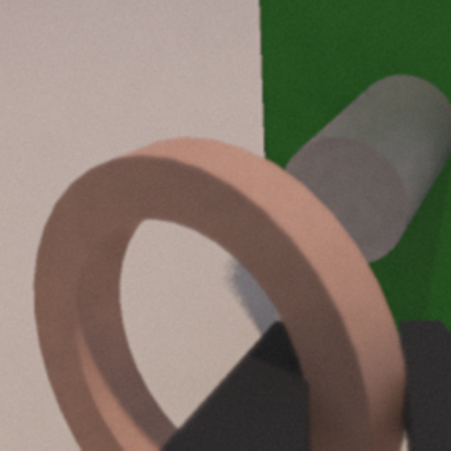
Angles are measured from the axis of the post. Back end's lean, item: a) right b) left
b

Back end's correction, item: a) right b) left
a

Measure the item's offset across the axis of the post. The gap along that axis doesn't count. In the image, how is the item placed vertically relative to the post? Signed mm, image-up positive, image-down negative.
+1.7 mm

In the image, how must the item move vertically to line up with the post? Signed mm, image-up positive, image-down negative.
-1.7 mm

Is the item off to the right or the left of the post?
It's off to the right.

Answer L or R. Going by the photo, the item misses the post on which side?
R

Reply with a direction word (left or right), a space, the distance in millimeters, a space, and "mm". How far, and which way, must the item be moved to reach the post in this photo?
left 0.7 mm
